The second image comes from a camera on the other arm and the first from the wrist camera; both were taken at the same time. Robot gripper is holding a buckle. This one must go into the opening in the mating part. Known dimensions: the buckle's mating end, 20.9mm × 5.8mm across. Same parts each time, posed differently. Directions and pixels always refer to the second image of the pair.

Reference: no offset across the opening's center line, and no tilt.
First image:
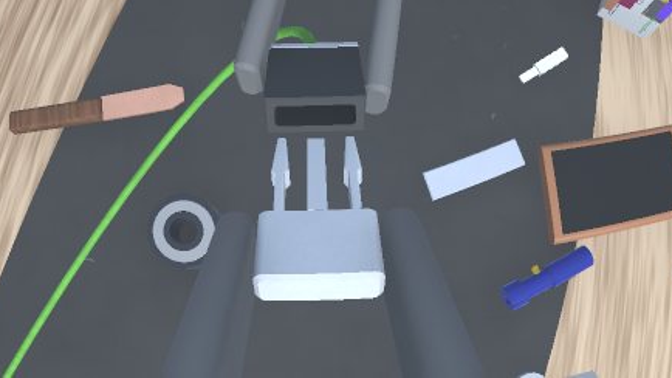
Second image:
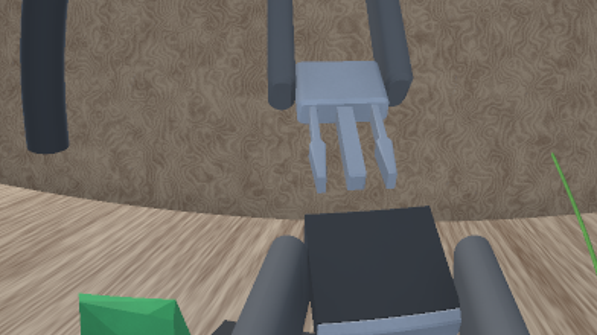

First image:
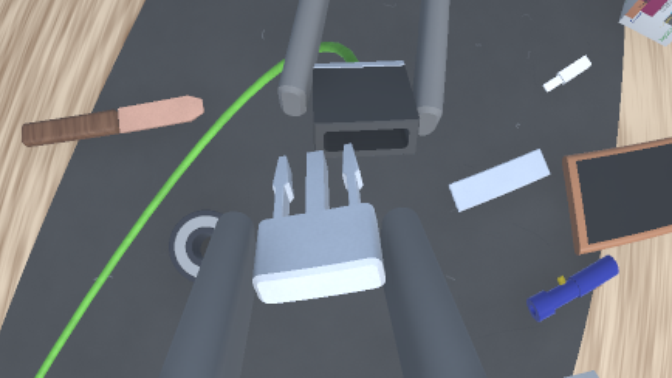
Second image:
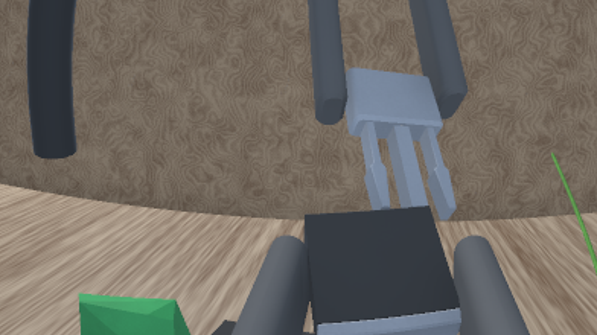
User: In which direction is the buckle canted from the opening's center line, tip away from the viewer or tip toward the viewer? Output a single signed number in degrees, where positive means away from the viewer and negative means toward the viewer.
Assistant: 7

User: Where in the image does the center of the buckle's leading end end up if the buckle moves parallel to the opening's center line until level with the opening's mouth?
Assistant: (420,227)

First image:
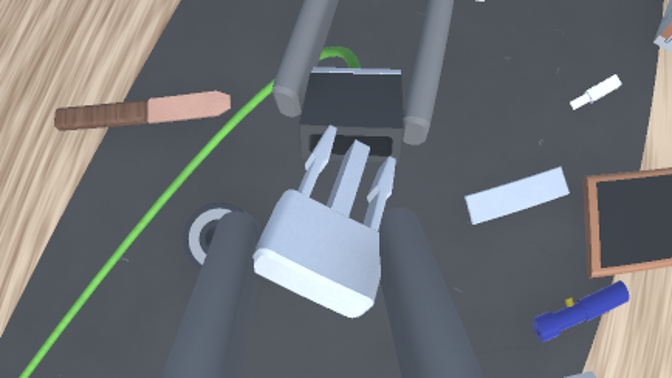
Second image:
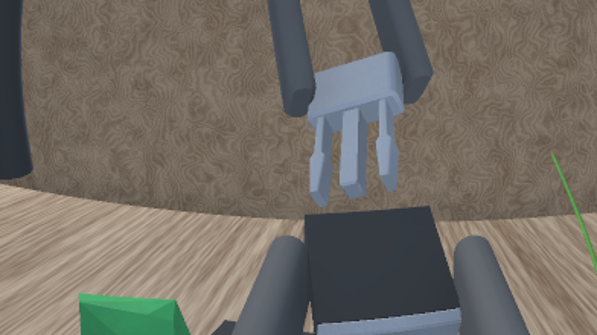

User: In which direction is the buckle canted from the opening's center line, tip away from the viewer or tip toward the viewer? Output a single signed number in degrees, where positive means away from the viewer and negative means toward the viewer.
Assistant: -1

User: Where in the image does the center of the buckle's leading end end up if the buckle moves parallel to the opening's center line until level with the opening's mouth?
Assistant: (357,214)
